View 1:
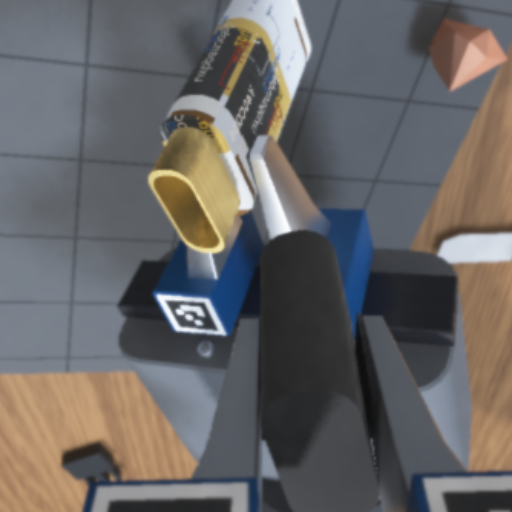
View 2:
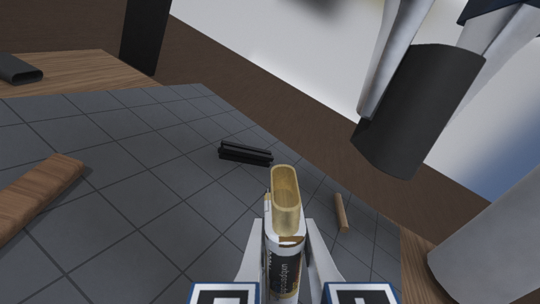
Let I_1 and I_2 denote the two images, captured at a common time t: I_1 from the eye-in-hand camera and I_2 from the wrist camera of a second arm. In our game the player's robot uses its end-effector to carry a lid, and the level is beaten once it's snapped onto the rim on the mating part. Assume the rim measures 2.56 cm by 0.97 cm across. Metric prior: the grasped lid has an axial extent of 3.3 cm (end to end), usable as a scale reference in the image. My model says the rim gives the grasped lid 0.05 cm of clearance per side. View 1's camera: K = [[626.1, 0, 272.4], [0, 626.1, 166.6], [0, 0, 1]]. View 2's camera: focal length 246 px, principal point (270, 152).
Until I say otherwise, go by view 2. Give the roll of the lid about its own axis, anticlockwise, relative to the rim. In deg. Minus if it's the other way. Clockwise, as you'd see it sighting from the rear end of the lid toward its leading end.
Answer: -3
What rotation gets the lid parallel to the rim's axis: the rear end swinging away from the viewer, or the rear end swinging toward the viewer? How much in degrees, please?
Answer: 16° toward
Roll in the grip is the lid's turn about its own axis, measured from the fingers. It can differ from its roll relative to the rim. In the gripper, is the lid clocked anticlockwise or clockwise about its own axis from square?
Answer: anticlockwise
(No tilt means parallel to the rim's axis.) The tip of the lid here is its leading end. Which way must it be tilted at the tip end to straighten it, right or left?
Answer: right
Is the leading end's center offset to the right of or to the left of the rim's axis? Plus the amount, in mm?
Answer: 28.4 mm right
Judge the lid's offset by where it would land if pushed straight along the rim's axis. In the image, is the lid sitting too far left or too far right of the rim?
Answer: Right
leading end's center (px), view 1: (307, 293)
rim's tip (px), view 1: (187, 214)
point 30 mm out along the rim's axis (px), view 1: (128, 343)
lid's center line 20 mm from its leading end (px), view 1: (316, 385)
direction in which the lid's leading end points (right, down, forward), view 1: [-0.01, -0.51, 0.86]
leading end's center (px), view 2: (376, 157)
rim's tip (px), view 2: (284, 185)
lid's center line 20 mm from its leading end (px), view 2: (409, 97)
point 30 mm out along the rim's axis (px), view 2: (288, 107)
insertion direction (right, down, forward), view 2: [0.00, 0.84, 0.55]
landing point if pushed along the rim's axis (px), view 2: (366, 192)
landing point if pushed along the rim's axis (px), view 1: (324, 229)
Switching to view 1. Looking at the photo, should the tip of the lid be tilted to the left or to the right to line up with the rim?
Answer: To the right.
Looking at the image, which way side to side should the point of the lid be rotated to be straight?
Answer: Right
